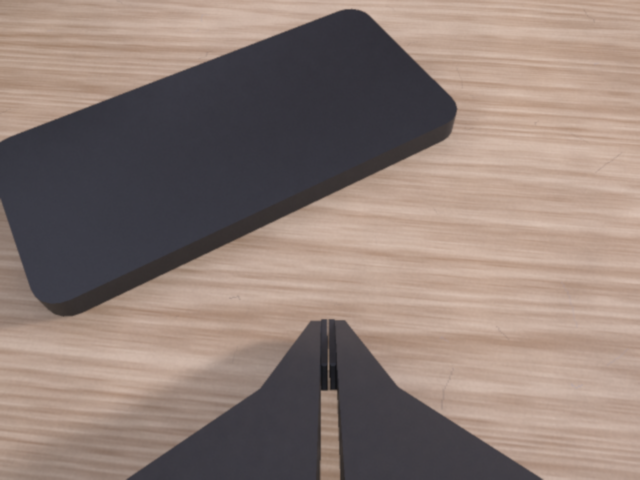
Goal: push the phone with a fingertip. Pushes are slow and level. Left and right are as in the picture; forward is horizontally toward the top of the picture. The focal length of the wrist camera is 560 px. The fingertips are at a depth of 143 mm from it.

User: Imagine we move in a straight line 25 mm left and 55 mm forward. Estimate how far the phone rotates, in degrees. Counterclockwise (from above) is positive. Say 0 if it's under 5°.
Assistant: 0

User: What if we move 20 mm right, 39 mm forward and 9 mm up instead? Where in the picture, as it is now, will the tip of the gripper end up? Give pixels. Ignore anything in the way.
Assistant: [398, 186]

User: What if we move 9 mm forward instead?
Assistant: [327, 296]

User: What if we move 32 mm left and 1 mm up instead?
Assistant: [201, 329]

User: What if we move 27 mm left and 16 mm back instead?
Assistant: [215, 392]
